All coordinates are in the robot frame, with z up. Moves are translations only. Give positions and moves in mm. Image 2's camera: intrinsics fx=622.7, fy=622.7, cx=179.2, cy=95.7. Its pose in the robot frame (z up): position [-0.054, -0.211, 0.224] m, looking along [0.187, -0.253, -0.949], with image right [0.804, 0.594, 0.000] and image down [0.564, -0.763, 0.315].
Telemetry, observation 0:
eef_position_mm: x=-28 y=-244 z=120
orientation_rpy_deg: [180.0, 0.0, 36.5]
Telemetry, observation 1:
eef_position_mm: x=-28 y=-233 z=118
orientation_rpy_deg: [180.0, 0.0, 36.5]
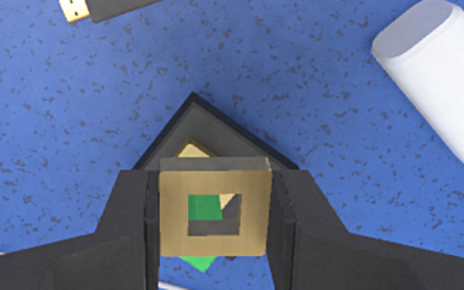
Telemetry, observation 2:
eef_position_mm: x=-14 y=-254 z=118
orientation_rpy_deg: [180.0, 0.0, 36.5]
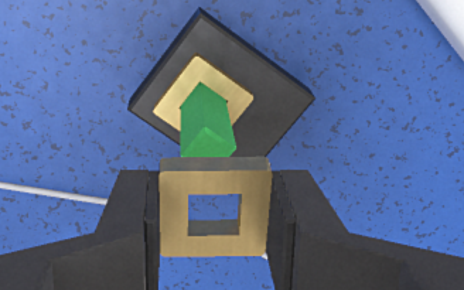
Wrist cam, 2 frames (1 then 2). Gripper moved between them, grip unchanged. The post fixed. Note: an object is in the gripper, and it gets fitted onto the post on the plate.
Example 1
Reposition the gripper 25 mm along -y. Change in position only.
x=0 y=-25 z=0
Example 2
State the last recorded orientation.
[180.0, 0.0, 36.5]
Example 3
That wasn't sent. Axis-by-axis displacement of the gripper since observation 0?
x=14 y=-10 z=-2
